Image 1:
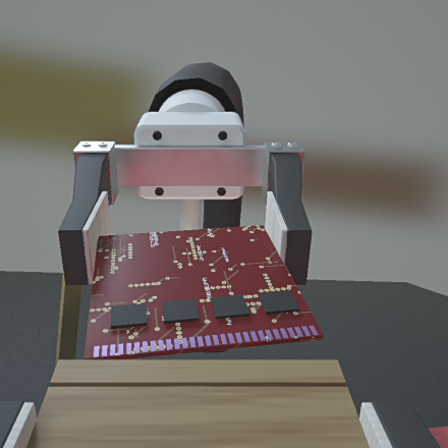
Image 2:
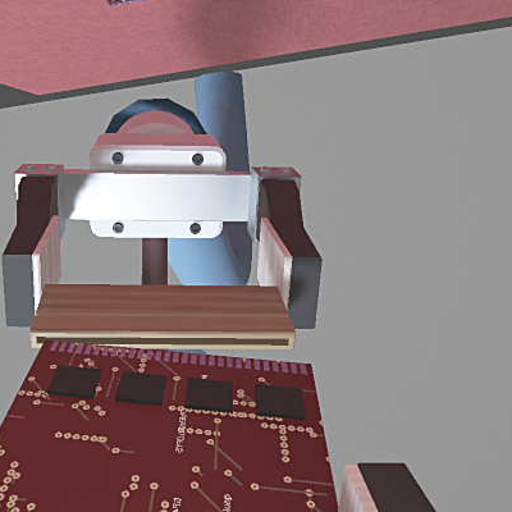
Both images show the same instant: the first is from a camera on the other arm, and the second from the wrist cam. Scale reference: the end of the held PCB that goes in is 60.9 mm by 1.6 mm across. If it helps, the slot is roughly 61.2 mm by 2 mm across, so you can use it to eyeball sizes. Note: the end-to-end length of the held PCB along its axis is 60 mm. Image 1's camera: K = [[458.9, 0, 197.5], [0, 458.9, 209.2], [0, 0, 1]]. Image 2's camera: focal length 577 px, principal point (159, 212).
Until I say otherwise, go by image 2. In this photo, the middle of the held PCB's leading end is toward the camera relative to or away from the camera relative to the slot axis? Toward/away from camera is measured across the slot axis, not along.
Toward
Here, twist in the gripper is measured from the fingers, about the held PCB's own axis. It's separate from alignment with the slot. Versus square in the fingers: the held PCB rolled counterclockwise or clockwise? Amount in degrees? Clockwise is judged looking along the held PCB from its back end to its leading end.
0 deg
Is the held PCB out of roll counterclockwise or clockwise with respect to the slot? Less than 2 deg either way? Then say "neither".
neither
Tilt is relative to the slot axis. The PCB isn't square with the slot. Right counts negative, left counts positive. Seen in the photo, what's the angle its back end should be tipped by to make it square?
-8°
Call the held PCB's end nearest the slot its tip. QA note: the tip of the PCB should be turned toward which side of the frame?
Left
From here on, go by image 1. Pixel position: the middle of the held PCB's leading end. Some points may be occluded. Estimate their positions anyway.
(207, 349)
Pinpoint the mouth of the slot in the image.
(198, 366)
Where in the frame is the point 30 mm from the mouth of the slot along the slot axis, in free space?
(198, 289)
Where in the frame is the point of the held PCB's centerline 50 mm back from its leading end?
(185, 246)
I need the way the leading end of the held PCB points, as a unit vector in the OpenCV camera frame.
[0.14, 0.44, -0.89]
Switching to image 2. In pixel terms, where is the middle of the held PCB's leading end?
(174, 353)
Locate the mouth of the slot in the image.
(163, 341)
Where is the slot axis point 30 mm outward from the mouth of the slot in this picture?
(166, 432)
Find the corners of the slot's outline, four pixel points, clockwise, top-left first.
(38, 336), (286, 338), (285, 345), (39, 343)
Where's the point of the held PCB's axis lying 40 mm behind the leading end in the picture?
(151, 501)
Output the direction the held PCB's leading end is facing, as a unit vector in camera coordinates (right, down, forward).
[0.12, -0.38, 0.91]
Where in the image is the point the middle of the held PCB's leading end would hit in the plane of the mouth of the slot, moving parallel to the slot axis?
(173, 333)
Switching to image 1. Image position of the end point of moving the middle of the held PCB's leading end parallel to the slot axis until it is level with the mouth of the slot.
(208, 373)
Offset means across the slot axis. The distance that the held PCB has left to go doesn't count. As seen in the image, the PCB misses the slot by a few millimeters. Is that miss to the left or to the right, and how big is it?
To the right, 2.4 mm
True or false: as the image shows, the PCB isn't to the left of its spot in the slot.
True
